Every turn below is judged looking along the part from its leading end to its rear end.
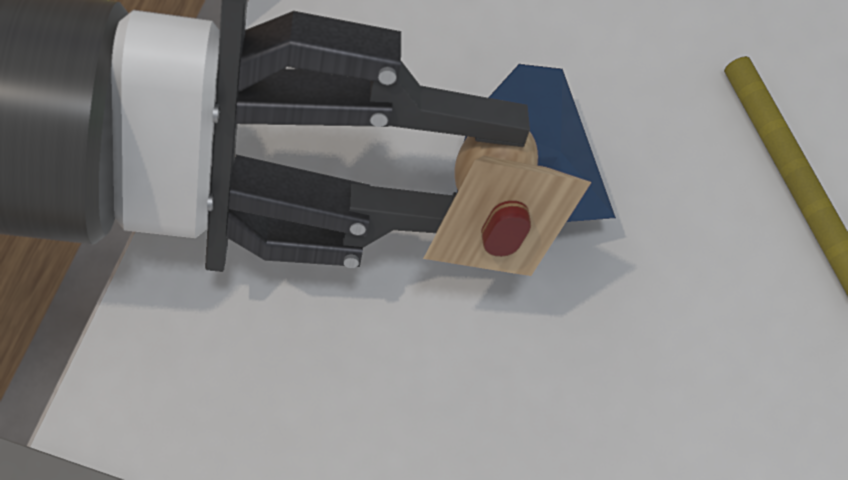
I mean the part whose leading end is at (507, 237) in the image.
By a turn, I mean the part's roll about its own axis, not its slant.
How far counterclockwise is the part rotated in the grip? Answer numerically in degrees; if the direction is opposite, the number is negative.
-9
